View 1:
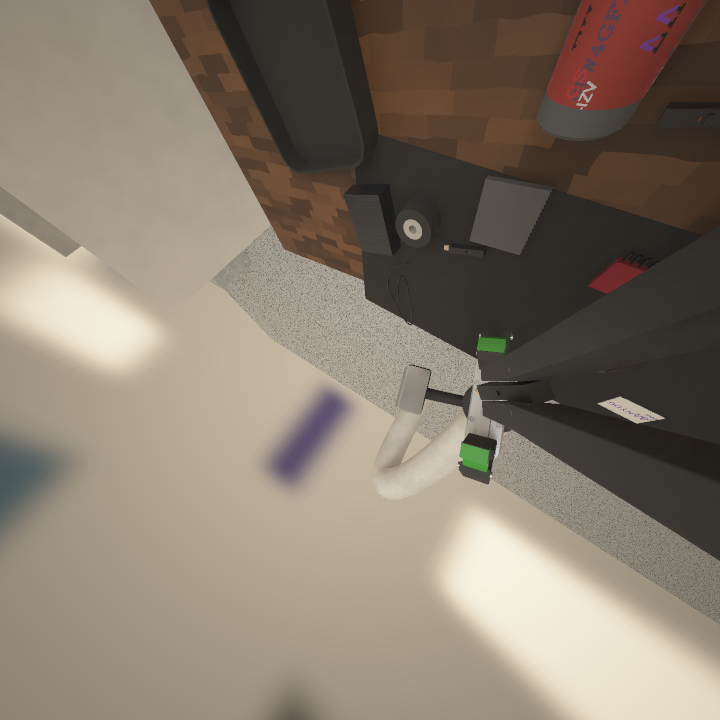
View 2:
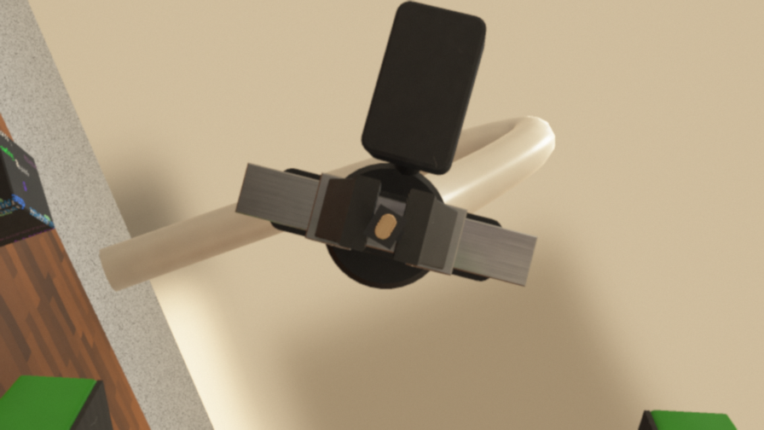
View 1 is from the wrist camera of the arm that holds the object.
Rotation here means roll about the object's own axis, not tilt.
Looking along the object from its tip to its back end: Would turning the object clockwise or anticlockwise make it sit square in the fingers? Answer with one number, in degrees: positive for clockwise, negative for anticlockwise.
-16
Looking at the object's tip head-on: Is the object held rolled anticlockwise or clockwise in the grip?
Clockwise
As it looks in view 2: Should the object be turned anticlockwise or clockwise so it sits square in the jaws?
Anticlockwise
